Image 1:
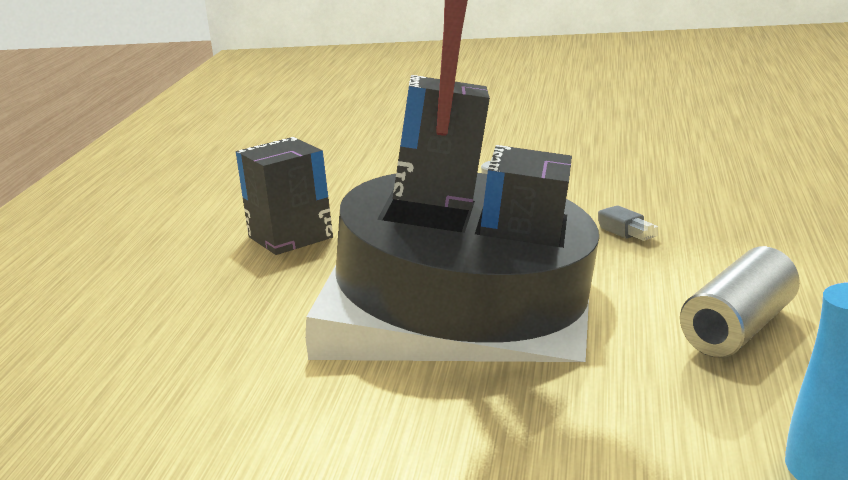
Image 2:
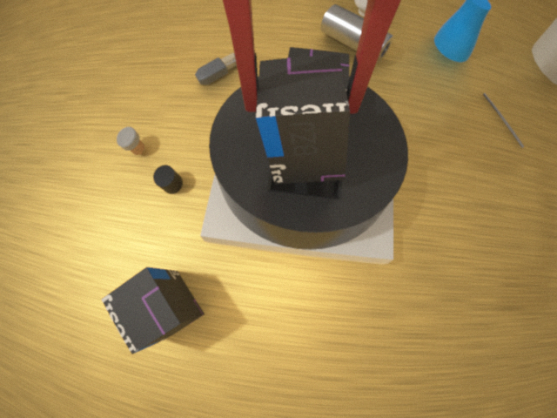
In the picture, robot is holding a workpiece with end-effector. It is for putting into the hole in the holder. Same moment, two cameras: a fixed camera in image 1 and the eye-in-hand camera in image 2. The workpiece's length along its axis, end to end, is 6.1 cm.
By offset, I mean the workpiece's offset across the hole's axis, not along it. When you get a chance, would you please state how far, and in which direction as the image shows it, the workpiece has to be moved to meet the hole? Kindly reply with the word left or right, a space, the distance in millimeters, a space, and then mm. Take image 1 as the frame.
left 1.7 mm

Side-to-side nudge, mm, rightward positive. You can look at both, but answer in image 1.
-1.7 mm

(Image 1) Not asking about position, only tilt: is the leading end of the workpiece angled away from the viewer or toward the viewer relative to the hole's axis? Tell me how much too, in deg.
Toward, 8 deg

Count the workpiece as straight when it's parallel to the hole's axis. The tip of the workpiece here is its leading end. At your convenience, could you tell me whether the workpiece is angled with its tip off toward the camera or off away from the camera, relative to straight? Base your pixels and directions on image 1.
Toward

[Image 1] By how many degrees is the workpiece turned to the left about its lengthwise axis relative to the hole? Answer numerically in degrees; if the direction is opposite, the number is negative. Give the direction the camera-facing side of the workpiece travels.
-7

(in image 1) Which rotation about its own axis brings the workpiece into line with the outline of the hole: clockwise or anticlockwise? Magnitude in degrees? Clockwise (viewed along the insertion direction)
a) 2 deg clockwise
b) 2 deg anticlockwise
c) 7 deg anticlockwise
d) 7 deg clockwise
d

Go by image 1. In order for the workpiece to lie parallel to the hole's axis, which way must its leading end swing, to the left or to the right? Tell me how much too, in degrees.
Right, 3 deg

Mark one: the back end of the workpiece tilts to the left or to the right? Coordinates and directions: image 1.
right
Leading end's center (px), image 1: (432, 195)
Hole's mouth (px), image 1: (427, 210)
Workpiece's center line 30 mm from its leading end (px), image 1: (440, 142)
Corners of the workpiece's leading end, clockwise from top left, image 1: (395, 181), (469, 191), (471, 210), (392, 199)
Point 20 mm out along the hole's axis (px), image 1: (431, 176)
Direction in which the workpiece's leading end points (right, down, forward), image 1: [-0.15, 0.95, 0.28]
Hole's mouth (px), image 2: (307, 163)
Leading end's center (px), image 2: (308, 153)
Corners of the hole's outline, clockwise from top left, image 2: (279, 133), (341, 140), (338, 196), (270, 188)
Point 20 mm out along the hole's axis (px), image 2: (310, 146)
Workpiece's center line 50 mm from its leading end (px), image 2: (302, 98)
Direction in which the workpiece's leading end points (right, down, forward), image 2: [0.14, 0.43, 0.89]
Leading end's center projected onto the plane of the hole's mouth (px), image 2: (307, 160)
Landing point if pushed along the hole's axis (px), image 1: (430, 210)

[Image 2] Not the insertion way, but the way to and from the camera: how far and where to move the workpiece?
1.6 mm closer to the camera
